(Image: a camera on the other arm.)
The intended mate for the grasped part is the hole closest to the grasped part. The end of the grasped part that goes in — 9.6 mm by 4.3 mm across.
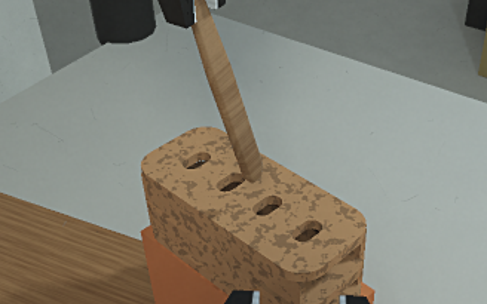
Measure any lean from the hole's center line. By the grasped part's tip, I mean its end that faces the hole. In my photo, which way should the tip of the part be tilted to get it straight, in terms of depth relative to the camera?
Toward the camera

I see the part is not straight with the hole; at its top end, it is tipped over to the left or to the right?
It is tipped to the left.

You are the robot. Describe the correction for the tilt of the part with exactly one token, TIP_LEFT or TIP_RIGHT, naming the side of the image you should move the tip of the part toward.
TIP_LEFT

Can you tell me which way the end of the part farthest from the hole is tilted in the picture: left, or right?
Left

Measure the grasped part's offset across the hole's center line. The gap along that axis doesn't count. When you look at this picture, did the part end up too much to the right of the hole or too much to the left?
left

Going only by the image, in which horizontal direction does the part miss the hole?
Leftward

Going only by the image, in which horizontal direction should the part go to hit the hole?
Rightward
